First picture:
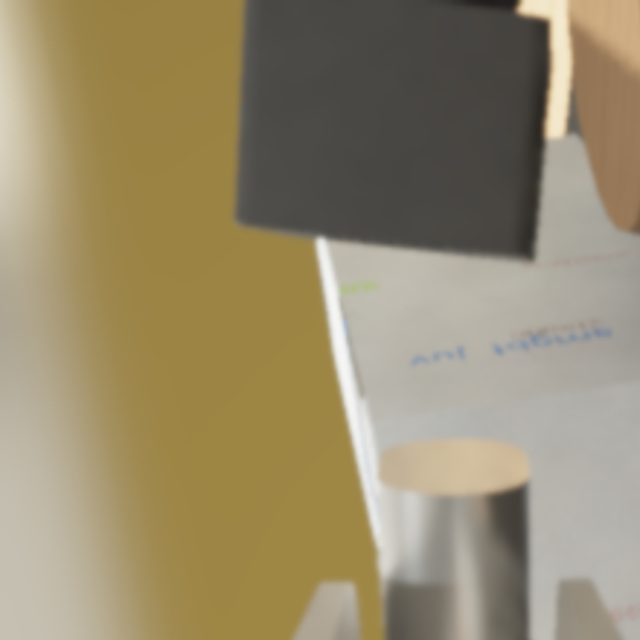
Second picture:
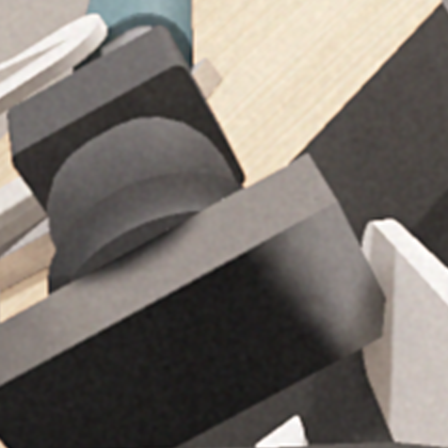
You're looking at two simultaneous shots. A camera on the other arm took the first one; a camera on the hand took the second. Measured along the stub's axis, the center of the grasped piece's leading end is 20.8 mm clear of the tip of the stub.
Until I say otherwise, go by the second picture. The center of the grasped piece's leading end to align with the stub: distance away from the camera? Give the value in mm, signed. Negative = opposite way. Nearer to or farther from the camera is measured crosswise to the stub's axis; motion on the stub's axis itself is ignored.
4.6

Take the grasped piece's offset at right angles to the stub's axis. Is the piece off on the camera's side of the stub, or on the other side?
the camera's side

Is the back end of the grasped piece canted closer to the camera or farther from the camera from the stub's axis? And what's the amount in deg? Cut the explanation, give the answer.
0.1° farther
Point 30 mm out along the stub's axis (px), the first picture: (443, 144)
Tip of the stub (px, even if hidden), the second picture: (128, 106)

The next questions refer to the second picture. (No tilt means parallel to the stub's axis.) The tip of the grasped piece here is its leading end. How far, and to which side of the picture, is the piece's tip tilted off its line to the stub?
9.9° to the left

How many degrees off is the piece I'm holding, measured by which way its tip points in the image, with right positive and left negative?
-9.9°
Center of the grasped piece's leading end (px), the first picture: (399, 246)
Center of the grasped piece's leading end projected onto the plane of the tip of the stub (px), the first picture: (408, 461)
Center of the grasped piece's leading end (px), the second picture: (118, 124)
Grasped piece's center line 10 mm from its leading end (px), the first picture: (408, 135)

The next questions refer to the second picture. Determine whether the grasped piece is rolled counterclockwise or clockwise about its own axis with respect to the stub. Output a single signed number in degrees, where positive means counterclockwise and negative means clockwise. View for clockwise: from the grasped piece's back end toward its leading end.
-4.6

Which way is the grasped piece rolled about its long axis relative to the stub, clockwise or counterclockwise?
Clockwise
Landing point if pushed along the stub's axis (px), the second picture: (123, 83)
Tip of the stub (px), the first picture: (453, 464)

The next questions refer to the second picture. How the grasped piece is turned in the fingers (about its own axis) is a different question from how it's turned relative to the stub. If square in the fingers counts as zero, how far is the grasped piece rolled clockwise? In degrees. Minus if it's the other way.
-26.8
